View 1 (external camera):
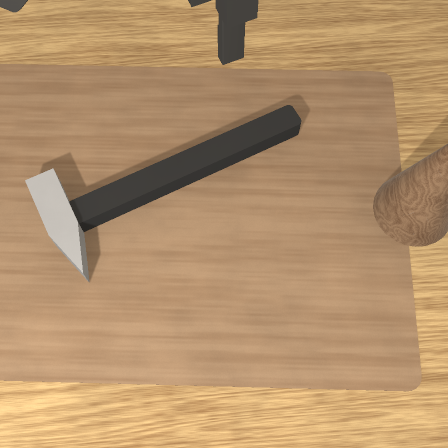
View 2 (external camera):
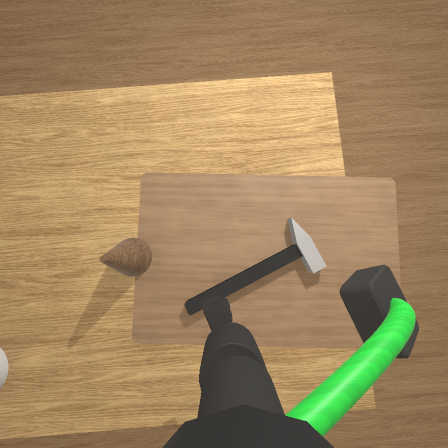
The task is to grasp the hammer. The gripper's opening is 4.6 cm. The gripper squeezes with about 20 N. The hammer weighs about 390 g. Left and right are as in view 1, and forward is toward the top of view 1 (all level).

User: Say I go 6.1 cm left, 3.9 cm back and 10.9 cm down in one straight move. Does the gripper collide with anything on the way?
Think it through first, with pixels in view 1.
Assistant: Path of the gripper's tip: (215, 28) to (141, 157)
Height above the table: 13.3 cm to 2.4 cm
Nothing is in the way.
Answer: No
